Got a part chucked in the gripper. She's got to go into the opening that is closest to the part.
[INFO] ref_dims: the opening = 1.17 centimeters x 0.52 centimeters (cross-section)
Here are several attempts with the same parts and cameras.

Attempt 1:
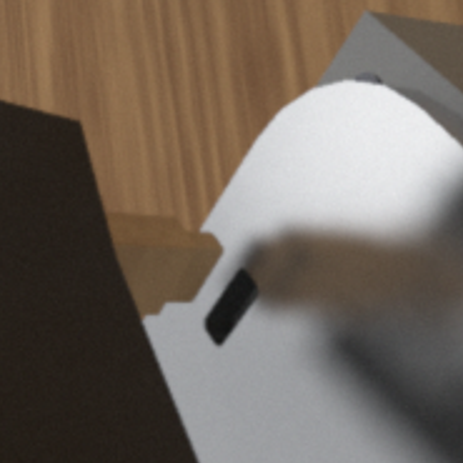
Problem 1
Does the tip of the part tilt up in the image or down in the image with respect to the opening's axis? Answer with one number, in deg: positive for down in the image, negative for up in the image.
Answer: 1
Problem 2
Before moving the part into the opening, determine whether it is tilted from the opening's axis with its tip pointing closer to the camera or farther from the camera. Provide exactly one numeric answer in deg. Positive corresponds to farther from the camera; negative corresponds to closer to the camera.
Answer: -1
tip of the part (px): (202, 268)
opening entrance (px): (229, 308)
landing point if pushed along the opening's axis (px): (222, 268)
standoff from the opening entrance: 3.5 mm

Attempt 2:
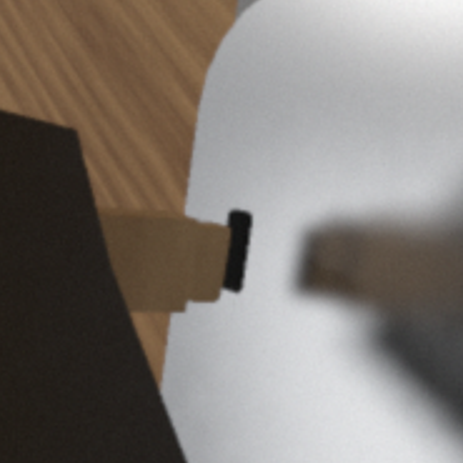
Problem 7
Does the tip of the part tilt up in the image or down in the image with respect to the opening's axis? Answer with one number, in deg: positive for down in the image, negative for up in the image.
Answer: 1
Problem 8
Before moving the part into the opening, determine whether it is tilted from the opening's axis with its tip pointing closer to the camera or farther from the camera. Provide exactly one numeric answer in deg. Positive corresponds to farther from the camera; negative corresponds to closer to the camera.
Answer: -6
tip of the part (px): (217, 262)
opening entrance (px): (235, 251)
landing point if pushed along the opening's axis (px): (262, 262)
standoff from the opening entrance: 7.6 mm

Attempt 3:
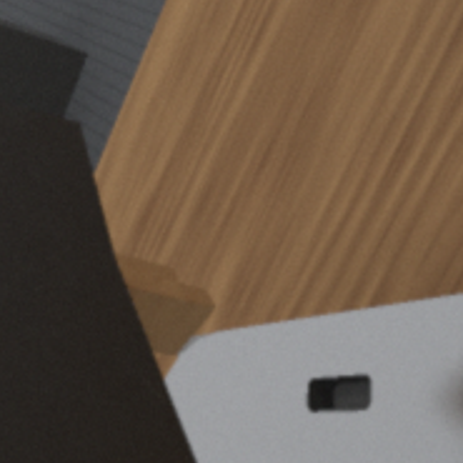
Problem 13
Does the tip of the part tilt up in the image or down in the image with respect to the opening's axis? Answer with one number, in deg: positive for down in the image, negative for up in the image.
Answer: 0
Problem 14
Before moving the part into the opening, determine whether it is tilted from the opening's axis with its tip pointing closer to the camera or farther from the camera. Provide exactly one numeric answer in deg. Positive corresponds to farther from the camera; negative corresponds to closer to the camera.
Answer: 0
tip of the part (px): (190, 323)
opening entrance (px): (337, 393)
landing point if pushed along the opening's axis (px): (340, 357)
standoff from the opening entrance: 26.7 mm

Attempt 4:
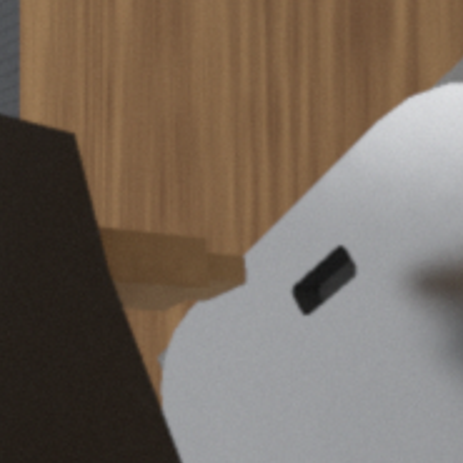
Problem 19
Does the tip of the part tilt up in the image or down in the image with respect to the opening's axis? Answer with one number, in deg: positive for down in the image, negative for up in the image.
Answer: 4
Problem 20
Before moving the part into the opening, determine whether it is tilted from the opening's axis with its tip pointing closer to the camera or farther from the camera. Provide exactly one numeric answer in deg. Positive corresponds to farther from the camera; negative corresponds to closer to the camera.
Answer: -11
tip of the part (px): (225, 279)
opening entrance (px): (323, 281)
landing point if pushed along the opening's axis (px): (337, 279)
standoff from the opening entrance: 19.3 mm

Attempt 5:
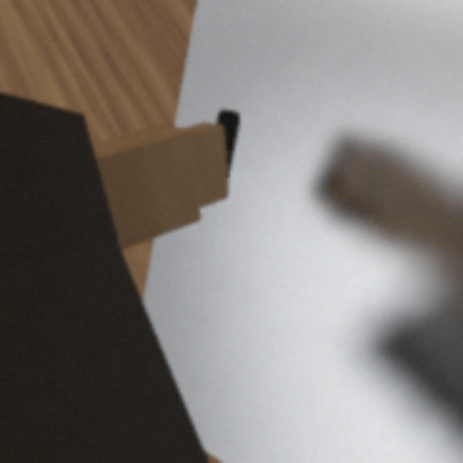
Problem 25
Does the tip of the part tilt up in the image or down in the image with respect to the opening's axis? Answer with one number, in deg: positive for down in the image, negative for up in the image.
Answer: -19
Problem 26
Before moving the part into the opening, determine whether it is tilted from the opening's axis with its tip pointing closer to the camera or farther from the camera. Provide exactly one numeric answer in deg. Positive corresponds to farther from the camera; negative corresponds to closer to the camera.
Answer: -2
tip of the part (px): (217, 159)
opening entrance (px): (222, 150)
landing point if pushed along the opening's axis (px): (276, 163)
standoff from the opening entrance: 9.9 mm

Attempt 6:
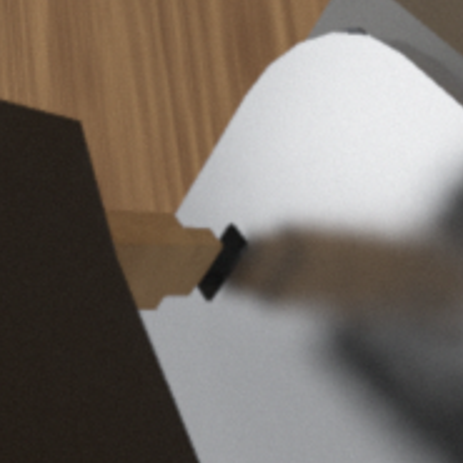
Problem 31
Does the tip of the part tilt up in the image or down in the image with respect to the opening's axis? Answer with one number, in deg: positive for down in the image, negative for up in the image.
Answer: 0
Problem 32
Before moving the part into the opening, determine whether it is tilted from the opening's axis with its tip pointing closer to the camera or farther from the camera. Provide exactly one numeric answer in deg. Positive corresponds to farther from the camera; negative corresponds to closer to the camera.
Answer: 0
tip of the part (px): (199, 262)
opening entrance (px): (219, 263)
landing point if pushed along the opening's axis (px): (219, 263)
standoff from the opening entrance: 3.5 mm

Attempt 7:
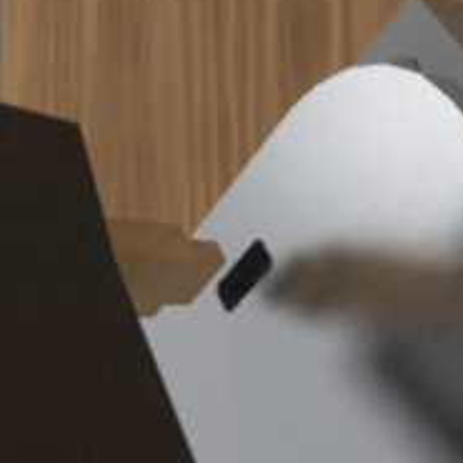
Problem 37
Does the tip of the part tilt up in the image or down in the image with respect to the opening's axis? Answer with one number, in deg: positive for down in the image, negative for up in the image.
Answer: 0
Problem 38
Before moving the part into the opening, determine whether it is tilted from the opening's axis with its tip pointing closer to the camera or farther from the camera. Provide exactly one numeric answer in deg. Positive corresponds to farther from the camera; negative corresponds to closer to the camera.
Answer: 0
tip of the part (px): (202, 274)
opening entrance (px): (243, 276)
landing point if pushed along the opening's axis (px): (243, 276)
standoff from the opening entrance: 6.7 mm

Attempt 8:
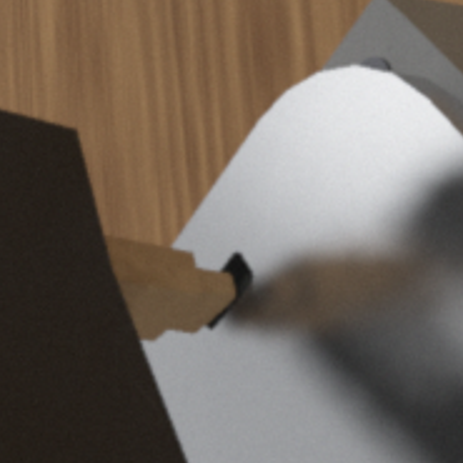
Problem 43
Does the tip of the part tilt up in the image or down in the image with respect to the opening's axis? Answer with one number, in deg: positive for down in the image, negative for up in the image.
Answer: 9
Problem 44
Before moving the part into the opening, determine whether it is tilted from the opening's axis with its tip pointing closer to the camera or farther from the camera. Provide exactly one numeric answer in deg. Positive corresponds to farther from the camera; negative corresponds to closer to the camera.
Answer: -8
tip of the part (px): (212, 304)
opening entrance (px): (223, 291)
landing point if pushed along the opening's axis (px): (229, 304)
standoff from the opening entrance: 2.8 mm
